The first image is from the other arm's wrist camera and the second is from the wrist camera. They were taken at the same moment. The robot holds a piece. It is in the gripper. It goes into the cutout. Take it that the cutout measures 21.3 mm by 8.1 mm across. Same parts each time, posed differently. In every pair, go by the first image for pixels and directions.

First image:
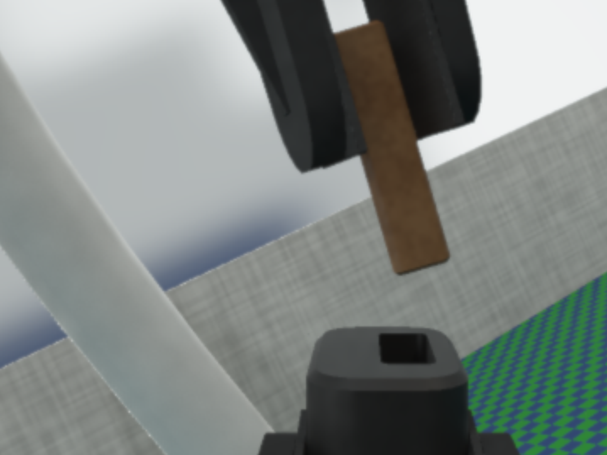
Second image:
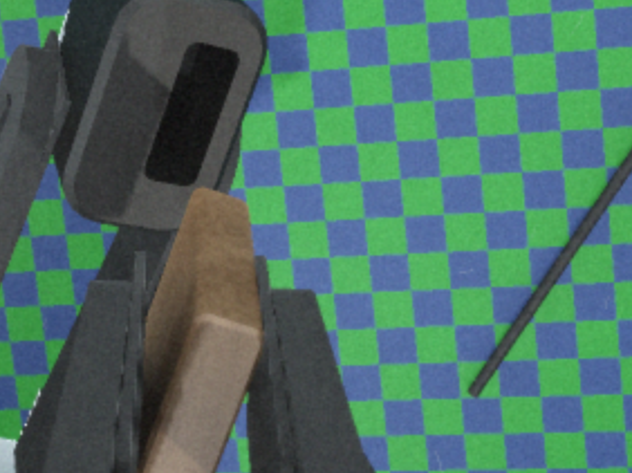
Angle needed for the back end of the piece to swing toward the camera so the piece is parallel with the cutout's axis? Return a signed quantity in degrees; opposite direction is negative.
0.1

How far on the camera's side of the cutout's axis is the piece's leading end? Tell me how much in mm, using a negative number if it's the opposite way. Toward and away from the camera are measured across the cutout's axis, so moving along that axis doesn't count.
14

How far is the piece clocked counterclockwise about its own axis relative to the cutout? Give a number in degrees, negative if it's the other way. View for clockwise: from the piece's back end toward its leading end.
-0.4

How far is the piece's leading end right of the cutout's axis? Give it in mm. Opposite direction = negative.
2

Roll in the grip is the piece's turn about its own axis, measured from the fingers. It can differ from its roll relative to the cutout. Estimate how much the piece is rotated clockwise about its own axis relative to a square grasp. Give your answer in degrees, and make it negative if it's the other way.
16.8

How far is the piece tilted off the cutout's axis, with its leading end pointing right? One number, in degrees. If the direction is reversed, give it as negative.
16.4

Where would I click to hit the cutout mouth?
(405, 347)

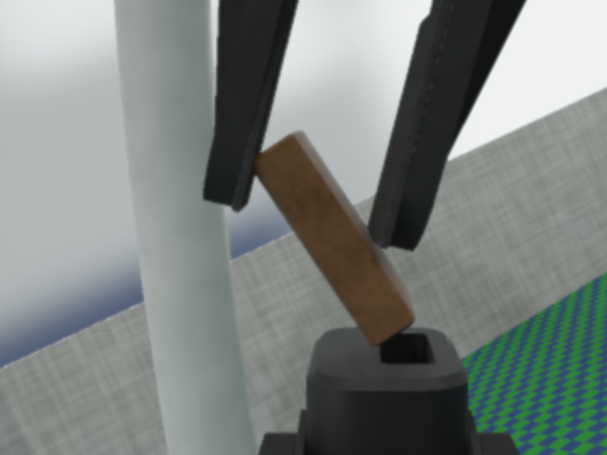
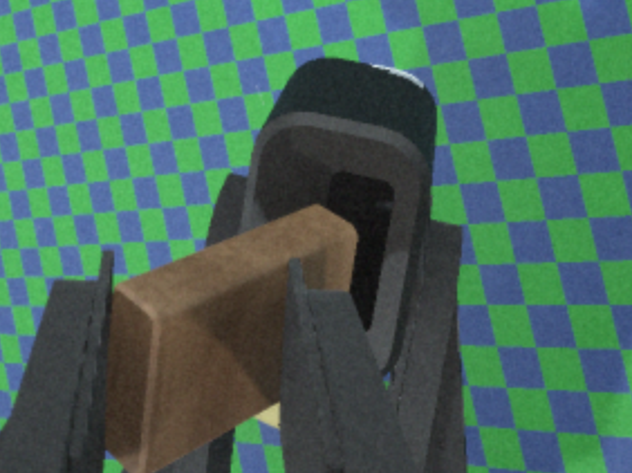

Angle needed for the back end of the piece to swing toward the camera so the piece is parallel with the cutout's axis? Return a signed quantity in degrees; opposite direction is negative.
-6.0

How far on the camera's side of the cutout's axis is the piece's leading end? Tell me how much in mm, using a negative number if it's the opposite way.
3

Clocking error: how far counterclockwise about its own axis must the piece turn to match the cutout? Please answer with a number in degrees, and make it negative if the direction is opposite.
0.9

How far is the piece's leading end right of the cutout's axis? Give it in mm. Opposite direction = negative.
-2

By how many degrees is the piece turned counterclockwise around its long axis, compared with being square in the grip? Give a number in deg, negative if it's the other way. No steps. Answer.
-5.5

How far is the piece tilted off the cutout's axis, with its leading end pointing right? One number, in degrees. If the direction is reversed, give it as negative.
33.1

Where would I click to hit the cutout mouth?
(405, 347)

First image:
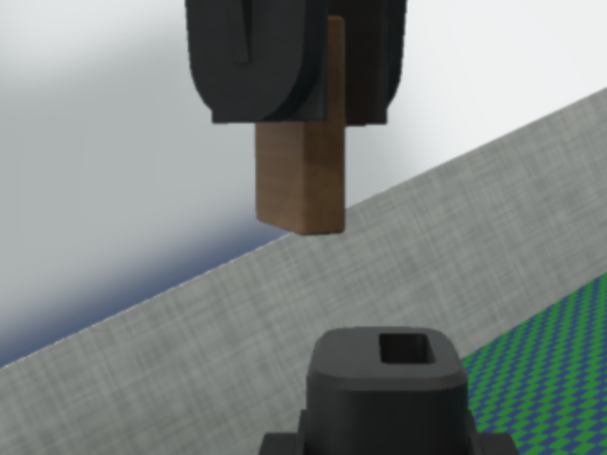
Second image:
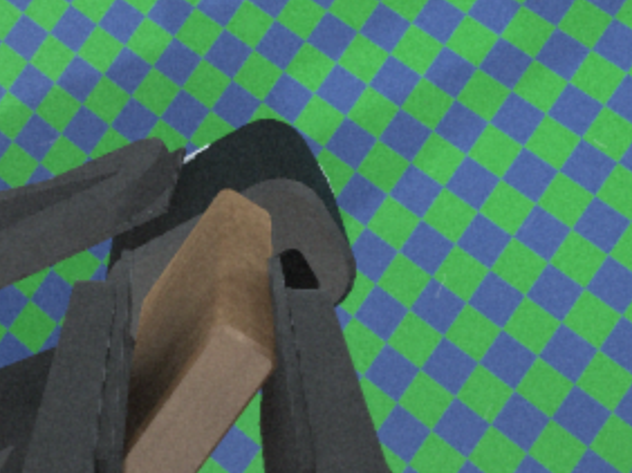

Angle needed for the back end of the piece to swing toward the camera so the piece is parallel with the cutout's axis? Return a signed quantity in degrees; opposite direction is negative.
-3.4

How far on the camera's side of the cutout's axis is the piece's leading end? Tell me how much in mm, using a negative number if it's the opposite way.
-3

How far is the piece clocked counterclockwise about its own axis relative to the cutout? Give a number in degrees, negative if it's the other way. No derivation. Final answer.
27.3

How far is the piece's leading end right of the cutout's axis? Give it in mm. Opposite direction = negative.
-17

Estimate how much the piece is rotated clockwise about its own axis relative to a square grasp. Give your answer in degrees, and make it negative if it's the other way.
30.3

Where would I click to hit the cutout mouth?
(405, 347)

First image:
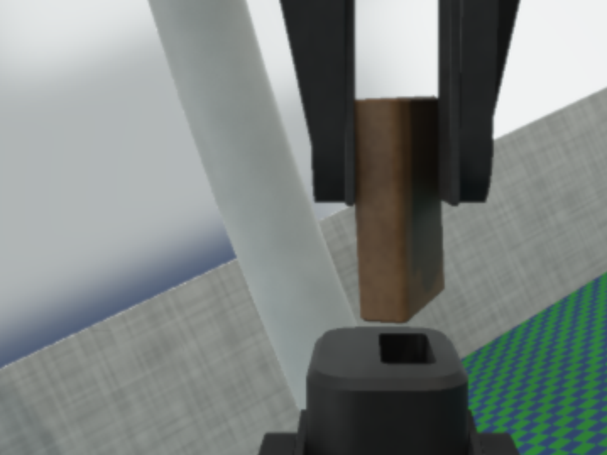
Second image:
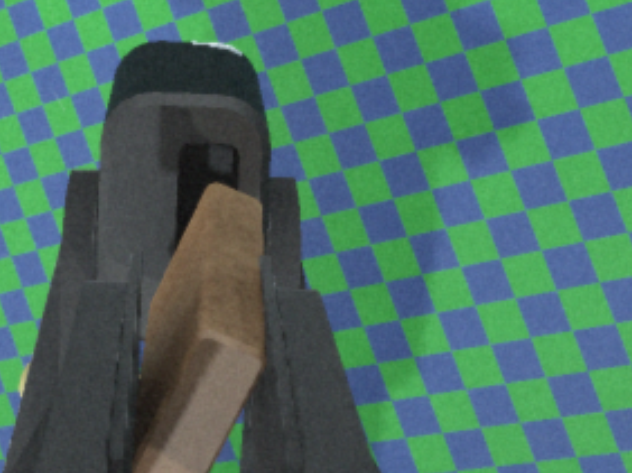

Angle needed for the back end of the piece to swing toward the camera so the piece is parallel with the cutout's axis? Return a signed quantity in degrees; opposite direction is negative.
-4.6

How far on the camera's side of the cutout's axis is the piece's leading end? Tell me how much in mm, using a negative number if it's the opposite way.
2

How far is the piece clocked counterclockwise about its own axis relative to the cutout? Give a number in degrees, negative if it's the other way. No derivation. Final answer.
-21.3

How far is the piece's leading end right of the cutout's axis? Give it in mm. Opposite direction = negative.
0

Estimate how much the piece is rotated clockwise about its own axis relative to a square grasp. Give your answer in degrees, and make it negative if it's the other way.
21.2

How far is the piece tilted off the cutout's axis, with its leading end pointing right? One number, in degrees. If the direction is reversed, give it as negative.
2.5

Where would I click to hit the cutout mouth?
(405, 347)

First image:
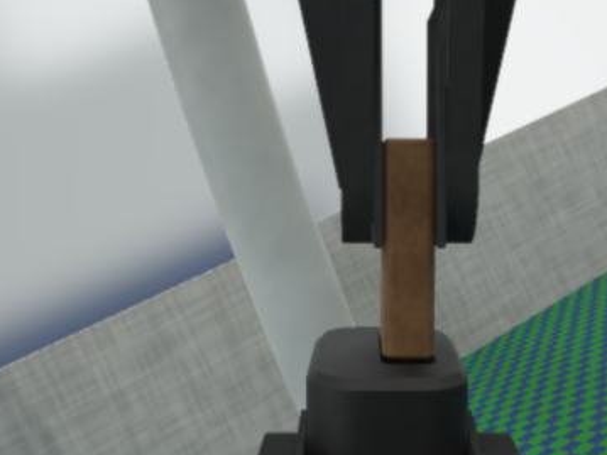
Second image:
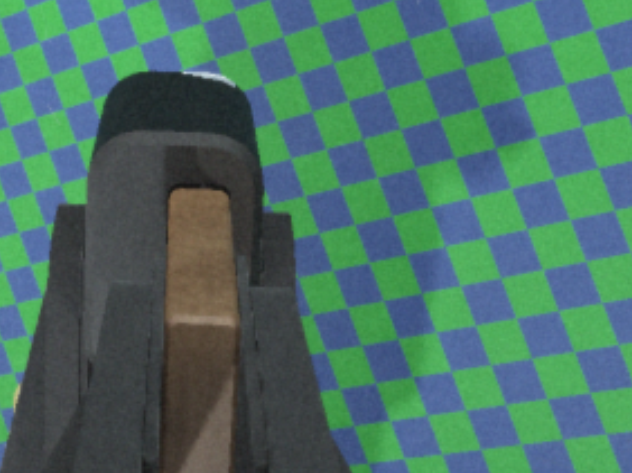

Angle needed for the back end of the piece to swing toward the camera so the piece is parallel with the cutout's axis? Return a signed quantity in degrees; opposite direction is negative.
0.0

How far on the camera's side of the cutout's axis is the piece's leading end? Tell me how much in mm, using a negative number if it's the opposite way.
0

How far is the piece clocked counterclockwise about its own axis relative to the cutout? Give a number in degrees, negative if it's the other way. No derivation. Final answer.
0.0

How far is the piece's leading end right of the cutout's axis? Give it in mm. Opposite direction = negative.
0

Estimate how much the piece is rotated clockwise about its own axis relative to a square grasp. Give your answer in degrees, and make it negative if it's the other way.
0.0

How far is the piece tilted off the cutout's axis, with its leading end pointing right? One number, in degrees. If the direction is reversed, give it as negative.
0.0

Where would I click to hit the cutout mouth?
(405, 347)

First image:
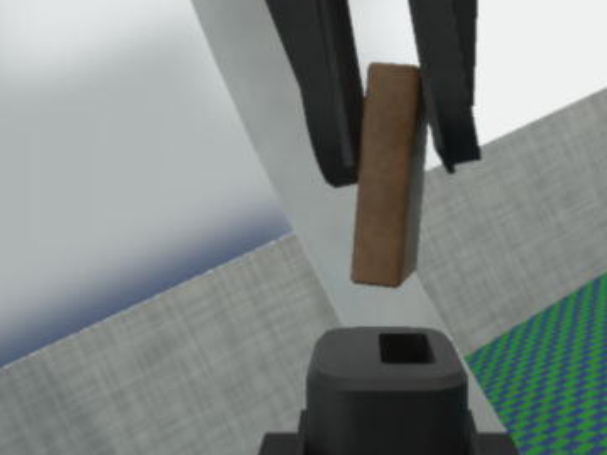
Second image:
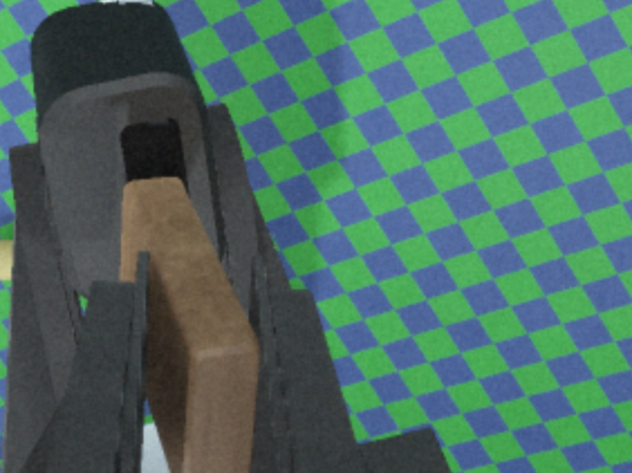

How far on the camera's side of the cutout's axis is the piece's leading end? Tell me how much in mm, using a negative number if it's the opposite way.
1

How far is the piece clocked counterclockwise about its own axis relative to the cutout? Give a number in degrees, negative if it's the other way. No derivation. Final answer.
-10.5

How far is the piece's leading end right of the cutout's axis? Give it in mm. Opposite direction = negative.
-3

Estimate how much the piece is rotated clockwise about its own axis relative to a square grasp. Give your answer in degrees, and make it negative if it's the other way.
0.8

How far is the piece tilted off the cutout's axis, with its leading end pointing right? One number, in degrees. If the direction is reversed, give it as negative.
-4.7

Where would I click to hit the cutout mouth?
(405, 347)
